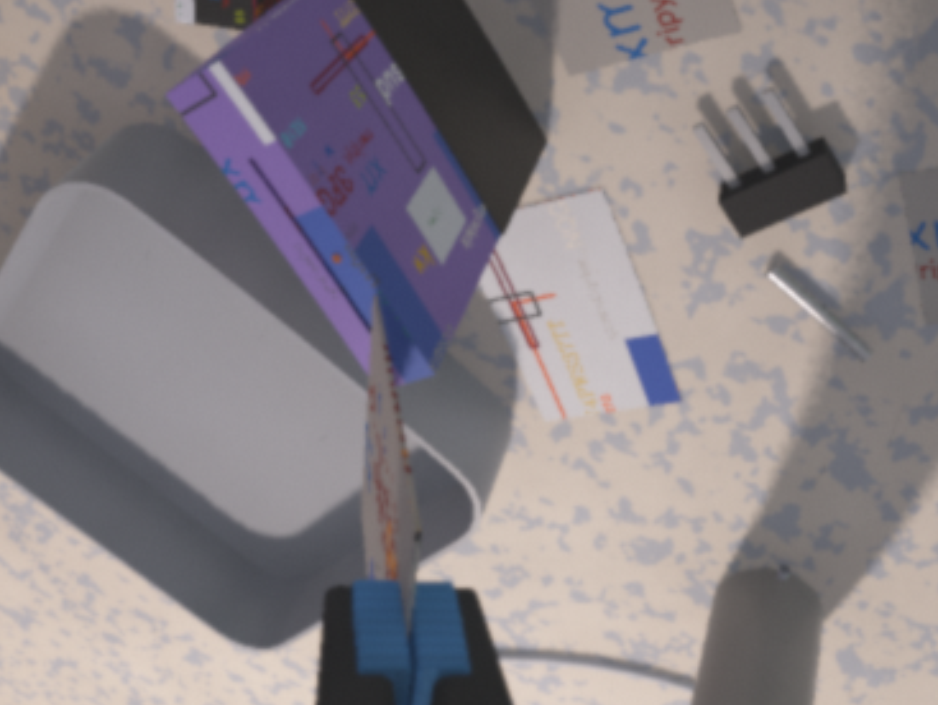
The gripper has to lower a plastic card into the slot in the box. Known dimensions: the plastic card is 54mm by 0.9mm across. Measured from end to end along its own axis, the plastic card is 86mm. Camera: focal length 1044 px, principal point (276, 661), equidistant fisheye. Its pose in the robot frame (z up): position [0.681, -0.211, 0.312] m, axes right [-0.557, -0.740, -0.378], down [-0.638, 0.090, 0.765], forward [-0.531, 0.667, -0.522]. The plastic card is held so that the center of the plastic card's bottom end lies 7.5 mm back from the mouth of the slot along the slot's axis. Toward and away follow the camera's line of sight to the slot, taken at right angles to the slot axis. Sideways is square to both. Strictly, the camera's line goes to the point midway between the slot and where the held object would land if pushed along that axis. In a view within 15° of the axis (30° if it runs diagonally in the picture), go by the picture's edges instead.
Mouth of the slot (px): (324, 263)
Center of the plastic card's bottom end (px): (368, 408)
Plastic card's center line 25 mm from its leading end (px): (376, 466)
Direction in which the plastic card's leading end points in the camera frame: [0.01, -0.67, 0.74]
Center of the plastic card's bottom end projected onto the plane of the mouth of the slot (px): (379, 387)
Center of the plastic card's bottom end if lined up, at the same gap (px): (311, 281)

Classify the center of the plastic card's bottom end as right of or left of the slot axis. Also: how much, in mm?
24 mm right

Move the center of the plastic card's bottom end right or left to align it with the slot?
Left

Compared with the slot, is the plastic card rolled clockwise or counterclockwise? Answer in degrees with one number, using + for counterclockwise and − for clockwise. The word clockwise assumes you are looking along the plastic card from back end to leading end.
-34

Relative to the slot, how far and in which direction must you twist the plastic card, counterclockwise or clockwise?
Twist it 34° counterclockwise.

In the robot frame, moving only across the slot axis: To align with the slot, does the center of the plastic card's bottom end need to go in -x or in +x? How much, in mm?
33 mm +x

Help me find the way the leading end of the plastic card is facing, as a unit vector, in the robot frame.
[0.03, 0.43, -0.90]

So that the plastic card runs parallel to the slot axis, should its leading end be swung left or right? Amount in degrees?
14 degrees right

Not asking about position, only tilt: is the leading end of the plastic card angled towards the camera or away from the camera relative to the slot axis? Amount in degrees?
21 degrees away

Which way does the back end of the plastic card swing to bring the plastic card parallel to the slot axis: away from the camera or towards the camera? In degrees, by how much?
21 degrees away

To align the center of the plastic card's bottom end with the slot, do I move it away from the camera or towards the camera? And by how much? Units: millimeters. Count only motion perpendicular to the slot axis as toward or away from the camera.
23 mm towards

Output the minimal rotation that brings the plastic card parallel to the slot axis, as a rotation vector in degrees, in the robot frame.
[-25, 2, 0]
